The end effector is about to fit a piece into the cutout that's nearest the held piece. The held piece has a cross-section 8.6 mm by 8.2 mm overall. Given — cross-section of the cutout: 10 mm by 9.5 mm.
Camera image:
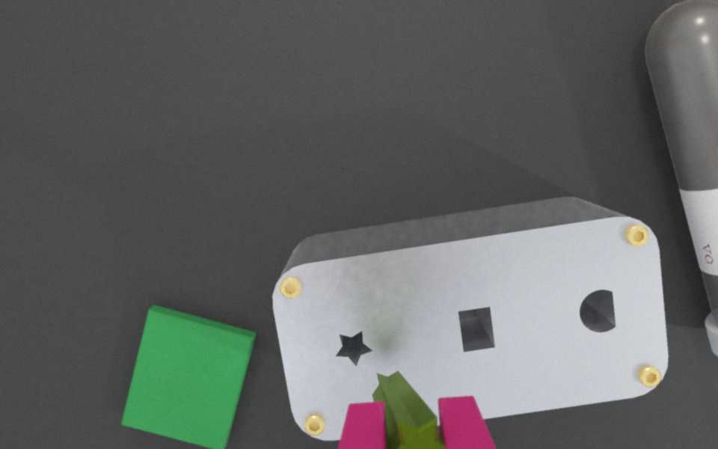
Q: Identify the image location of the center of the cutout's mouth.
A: (353, 347)

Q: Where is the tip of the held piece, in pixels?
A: (388, 386)

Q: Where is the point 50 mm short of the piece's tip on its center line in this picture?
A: (403, 416)

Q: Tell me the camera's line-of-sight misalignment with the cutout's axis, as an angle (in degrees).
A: 20°

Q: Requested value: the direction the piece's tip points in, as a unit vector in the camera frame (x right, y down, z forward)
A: [-0.01, 0.14, 0.99]

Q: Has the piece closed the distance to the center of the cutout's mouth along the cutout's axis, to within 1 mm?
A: no

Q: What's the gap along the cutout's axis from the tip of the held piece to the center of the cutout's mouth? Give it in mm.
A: 12.1 mm

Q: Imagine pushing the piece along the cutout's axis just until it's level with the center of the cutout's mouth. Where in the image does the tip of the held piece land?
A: (386, 368)

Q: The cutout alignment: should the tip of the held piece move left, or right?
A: left

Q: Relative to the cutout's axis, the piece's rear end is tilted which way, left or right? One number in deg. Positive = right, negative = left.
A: 1

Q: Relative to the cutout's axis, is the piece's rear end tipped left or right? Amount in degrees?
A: right, 1°

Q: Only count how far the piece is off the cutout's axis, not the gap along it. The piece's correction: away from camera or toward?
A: Toward the camera.

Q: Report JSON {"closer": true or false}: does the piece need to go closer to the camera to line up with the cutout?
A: {"closer": true}

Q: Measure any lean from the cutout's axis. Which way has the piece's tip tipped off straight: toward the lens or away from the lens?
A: Away from the lens, by 17°.
